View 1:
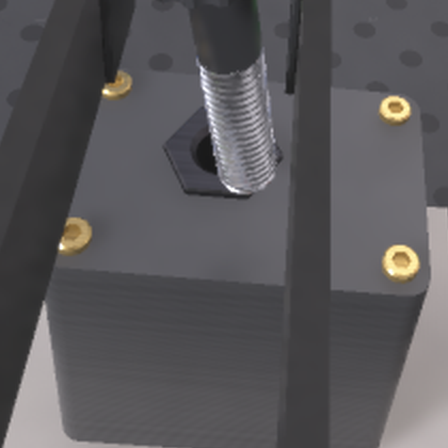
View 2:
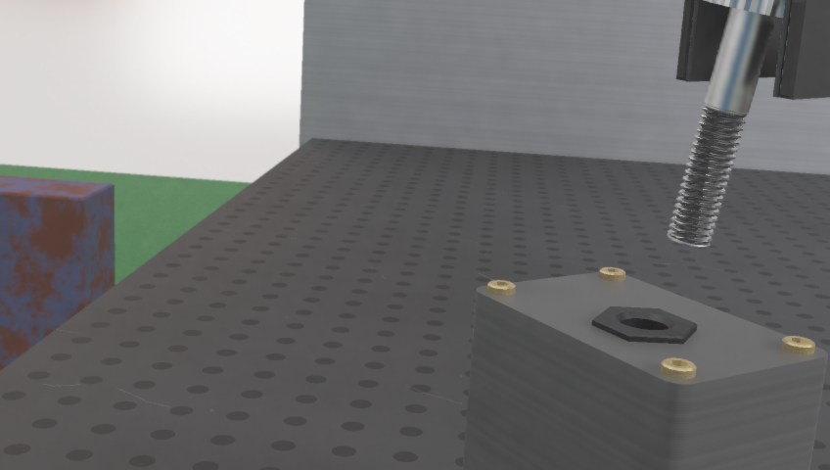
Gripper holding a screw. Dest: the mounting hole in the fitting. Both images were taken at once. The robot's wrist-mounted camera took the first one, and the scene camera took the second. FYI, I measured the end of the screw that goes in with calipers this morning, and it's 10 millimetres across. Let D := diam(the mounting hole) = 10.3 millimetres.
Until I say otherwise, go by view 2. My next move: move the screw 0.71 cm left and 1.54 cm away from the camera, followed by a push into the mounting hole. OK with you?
Not yet. That move goes the wrong way. Swing the screw's upper end 8° left and 3° away from the camera, pivoting on its lower end. Move the screw 0.71 cm left and 1.54 cm towards the camera. Then slide it straight in.
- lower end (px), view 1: [247, 170]
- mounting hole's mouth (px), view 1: [223, 148]
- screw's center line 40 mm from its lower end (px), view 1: [222, 5]
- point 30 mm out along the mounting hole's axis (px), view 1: [230, 36]
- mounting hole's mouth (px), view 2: [645, 320]
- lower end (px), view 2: [687, 241]
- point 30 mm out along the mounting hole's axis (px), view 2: [660, 184]
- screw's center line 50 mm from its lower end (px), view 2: [751, 20]
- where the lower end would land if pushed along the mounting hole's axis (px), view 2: [680, 305]
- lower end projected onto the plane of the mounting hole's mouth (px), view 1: [243, 223]
